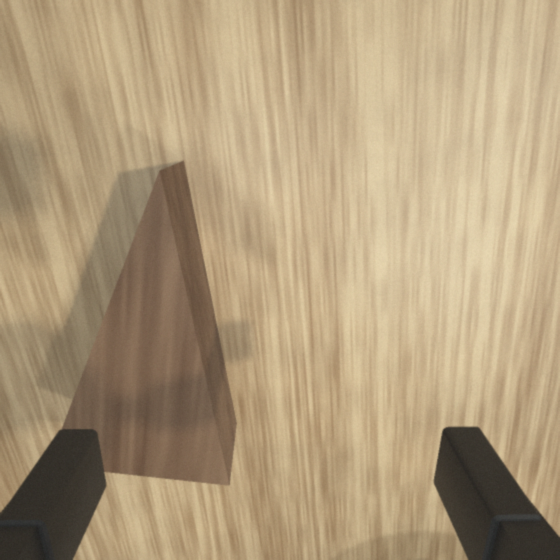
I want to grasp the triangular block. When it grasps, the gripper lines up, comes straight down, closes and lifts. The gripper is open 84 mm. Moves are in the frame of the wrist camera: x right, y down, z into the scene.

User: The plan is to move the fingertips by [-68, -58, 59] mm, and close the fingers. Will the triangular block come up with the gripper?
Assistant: Yes.
